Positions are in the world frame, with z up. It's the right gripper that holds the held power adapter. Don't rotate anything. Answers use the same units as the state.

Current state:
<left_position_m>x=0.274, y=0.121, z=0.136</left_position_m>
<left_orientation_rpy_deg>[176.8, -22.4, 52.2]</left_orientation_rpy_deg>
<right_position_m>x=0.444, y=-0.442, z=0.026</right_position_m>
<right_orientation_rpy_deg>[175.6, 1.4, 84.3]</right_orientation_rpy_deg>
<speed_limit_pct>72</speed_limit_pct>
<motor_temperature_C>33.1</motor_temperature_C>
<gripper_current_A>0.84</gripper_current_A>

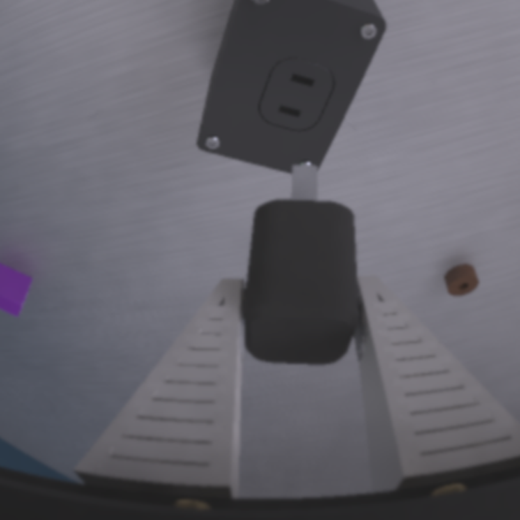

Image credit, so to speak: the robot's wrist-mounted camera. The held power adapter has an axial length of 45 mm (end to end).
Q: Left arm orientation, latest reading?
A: [176.8, -22.4, 52.2]
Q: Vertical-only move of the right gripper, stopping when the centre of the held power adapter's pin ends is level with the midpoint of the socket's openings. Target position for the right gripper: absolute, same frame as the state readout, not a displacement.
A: x=0.444, y=-0.442, z=-0.017
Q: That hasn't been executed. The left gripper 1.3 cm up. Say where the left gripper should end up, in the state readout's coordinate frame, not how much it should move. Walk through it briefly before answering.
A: Now at x=0.274, y=0.121, z=0.136
Move by x=0.000, y=0.000, z=0.013
x: 0.274 + 0.000 = 0.274
y: 0.121 + 0.000 = 0.121
z: 0.136 + 0.013 = 0.149
Final answer: x=0.274, y=0.121, z=0.149
